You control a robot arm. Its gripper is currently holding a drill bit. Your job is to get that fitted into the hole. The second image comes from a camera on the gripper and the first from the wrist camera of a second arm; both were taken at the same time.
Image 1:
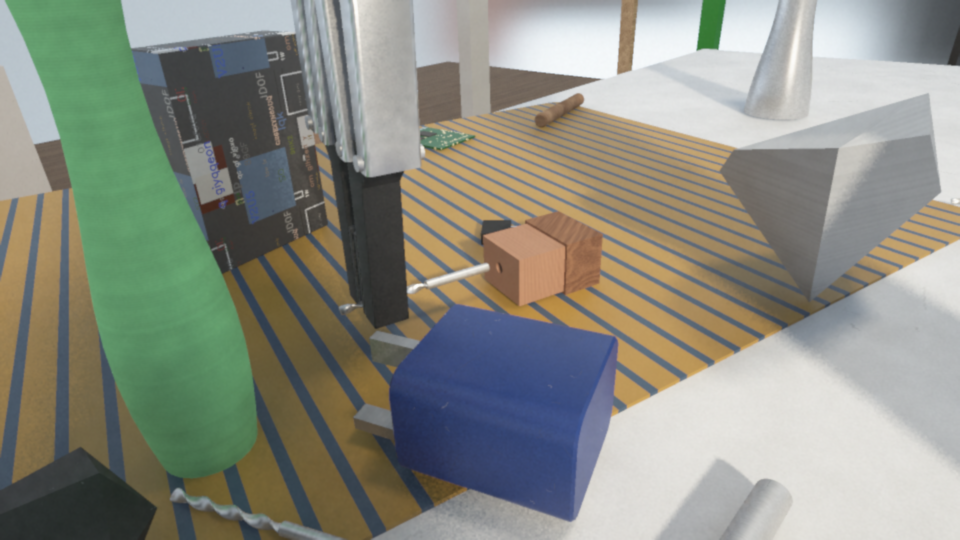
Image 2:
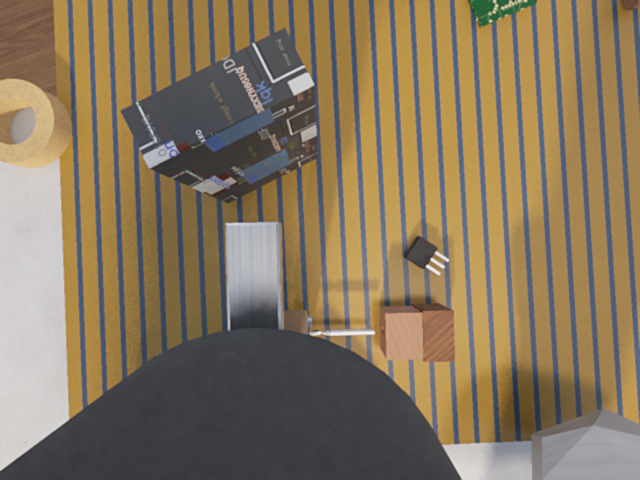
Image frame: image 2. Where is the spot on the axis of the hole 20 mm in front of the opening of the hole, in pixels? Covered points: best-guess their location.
(350, 331)

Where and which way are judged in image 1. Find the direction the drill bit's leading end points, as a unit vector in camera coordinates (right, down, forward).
[0.86, -0.26, 0.43]

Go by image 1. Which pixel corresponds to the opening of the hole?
(499, 267)

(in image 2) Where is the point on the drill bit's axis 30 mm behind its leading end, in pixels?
(325, 332)

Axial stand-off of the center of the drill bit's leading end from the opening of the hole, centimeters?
0.53 cm

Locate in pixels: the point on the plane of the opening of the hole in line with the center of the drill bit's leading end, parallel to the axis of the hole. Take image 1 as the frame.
(499, 263)

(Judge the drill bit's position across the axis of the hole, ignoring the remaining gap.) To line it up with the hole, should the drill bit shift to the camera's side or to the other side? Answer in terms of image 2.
the other side

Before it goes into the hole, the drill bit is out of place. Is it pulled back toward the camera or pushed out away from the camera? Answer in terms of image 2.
Pulled back

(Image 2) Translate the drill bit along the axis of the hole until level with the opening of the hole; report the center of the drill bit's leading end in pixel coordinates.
(383, 331)

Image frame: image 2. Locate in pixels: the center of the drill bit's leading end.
(374, 331)

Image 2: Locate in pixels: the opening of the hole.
(382, 330)

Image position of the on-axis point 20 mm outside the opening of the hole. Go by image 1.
(455, 281)

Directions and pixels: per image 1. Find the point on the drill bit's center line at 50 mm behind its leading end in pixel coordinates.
(367, 302)

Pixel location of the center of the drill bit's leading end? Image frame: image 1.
(487, 266)

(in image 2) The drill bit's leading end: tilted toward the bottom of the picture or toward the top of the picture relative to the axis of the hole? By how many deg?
0°

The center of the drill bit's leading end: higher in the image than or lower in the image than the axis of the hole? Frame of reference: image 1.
Higher

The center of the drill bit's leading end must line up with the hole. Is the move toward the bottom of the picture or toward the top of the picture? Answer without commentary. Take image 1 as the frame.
Down
